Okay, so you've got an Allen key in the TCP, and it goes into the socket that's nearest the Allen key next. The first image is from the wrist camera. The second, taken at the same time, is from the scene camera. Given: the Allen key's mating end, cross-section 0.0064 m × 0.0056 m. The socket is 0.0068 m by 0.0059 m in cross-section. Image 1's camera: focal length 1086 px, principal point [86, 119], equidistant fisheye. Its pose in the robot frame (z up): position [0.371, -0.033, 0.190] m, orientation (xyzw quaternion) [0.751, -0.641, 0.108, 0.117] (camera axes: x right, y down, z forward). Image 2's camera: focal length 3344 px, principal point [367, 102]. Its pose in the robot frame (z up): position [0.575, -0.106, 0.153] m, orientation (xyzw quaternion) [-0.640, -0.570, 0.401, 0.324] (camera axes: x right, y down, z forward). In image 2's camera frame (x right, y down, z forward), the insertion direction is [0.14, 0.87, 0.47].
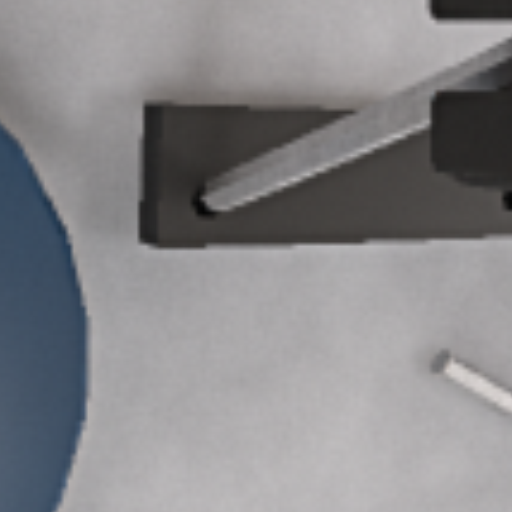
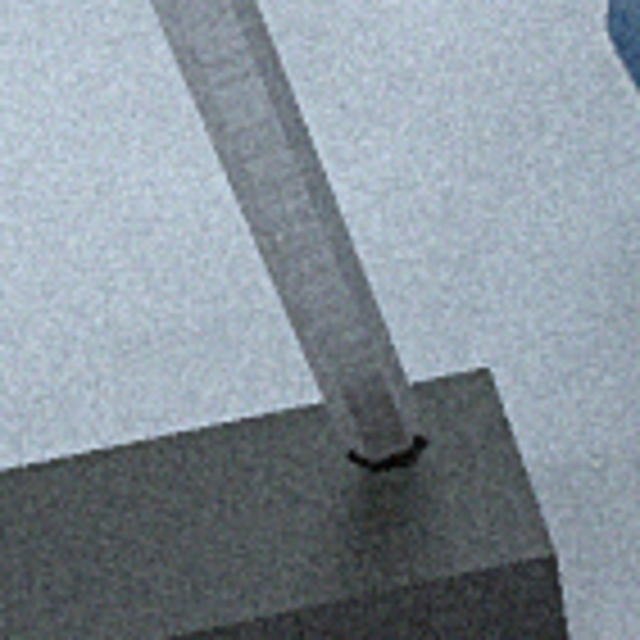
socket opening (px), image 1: [207, 202]
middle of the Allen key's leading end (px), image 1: [215, 196]
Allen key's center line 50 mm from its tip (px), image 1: [402, 114]
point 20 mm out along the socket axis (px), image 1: [257, 214]
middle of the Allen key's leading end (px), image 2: [382, 429]
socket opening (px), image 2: [387, 449]
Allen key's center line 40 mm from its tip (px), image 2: [244, 98]
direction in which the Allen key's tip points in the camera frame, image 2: [0.23, 0.63, 0.74]
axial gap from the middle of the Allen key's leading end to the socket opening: 2.7 mm
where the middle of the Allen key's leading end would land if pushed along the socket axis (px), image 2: [387, 458]
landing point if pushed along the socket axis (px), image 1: [208, 195]
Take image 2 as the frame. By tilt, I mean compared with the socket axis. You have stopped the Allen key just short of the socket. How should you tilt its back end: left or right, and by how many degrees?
Right, 8°
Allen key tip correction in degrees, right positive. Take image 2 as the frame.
-8
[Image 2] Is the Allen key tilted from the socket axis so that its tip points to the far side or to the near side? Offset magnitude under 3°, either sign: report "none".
far side
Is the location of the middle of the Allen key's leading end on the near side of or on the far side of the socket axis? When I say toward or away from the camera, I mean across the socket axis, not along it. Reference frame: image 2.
near side
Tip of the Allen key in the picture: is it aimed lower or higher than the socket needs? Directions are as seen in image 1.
lower
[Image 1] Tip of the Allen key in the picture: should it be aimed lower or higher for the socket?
higher
